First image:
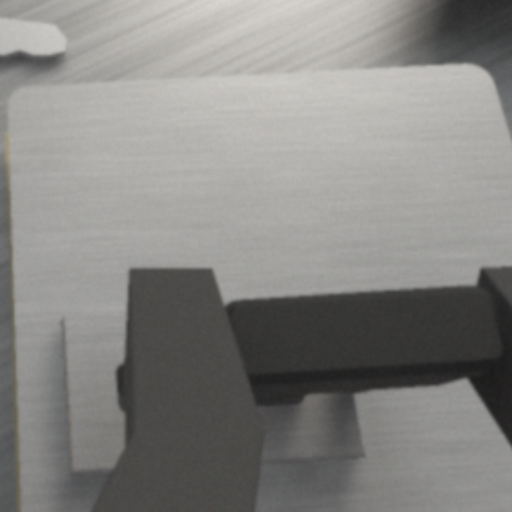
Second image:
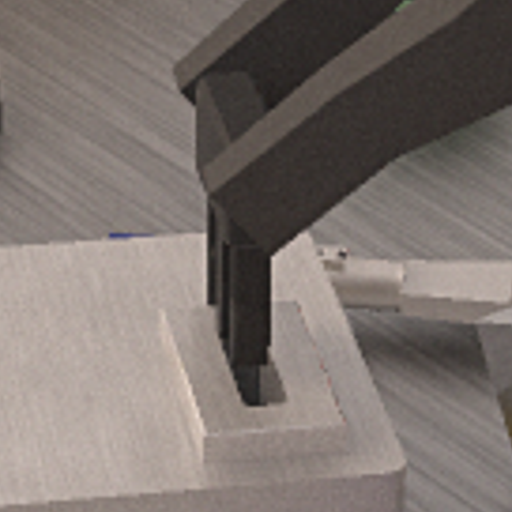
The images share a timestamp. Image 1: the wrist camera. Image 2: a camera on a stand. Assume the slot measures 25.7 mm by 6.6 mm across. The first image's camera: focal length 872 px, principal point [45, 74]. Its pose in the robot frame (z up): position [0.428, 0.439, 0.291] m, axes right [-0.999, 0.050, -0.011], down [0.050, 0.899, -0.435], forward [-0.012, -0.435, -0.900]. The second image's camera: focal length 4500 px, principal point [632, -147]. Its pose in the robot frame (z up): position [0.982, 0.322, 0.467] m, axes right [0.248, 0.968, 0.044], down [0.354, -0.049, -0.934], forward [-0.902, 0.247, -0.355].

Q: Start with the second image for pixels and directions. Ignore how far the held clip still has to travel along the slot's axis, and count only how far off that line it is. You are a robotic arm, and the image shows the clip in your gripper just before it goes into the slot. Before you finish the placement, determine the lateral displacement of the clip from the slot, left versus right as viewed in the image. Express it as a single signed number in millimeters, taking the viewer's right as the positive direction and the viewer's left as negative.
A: -2.1 mm
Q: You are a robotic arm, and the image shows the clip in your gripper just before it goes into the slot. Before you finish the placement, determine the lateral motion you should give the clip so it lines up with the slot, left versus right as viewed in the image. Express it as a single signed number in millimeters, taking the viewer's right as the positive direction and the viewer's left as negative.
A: +2.1 mm
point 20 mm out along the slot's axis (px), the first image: [236, 363]
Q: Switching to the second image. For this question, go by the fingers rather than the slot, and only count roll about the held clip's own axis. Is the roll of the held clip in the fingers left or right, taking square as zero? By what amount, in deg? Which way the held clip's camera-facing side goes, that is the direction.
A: 3° right
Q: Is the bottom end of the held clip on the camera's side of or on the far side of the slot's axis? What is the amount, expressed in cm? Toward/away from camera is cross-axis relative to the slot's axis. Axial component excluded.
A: 0.99 cm to the far side
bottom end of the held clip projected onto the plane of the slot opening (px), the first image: [282, 376]
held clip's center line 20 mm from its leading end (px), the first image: [322, 355]
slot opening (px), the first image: [209, 383]
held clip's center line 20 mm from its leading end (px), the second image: [239, 209]
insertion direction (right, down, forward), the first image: [0.01, 0.44, 0.90]
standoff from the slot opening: 0.02 cm
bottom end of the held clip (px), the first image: [282, 376]
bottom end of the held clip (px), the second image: [237, 332]
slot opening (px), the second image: [251, 364]
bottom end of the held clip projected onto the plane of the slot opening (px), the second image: [237, 333]
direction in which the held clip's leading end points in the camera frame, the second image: [-0.04, 0.93, 0.36]
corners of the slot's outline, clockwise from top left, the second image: [214, 326], [259, 323], [290, 403], [244, 407]
